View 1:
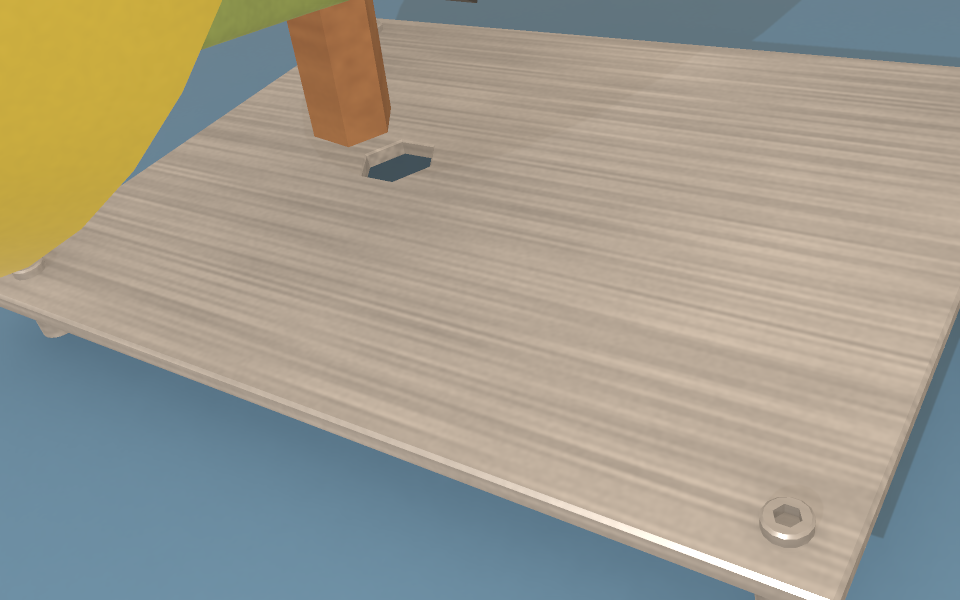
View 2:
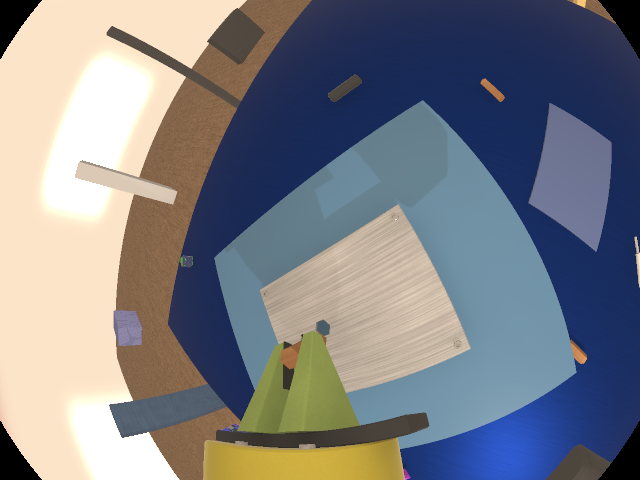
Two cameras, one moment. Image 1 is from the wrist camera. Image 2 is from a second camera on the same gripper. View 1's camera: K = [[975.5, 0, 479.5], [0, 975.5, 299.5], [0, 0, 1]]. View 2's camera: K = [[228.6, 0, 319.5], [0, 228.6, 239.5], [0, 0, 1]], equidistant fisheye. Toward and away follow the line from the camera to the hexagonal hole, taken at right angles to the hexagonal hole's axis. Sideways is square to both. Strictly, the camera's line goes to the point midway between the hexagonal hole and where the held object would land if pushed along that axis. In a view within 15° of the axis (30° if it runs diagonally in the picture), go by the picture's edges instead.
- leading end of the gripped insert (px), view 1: [353, 121]
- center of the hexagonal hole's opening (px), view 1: [397, 160]
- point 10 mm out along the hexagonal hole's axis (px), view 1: [380, 94]
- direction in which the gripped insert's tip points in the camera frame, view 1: [0.08, 0.70, 0.71]
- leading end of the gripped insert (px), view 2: [318, 341]
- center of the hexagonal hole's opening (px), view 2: [322, 328]
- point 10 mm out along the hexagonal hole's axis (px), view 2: [313, 331]
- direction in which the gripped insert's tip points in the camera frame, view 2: [0.36, 0.17, 0.92]
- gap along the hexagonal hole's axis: 9.3 mm
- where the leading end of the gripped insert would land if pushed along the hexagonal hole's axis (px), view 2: [326, 337]
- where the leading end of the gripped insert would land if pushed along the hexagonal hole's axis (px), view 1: [370, 183]
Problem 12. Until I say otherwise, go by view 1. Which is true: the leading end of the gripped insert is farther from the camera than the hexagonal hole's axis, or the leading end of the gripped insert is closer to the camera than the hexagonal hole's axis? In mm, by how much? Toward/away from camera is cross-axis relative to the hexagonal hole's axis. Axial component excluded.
4.4 mm closer
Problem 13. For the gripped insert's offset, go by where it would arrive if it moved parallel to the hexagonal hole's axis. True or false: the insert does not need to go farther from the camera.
False
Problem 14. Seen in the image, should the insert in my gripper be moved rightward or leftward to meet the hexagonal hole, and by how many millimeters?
Rightward, 4.3 mm
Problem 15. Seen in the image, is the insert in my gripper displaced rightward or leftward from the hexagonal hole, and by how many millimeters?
Leftward, 4.3 mm
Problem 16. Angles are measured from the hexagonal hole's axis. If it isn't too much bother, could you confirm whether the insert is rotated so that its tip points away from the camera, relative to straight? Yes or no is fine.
Yes
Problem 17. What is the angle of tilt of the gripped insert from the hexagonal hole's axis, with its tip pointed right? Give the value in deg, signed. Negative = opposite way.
-4
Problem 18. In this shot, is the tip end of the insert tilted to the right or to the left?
It's tilted to the left.
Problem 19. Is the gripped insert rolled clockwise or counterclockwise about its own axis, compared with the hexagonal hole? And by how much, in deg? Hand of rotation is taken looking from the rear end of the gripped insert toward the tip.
1° counterclockwise
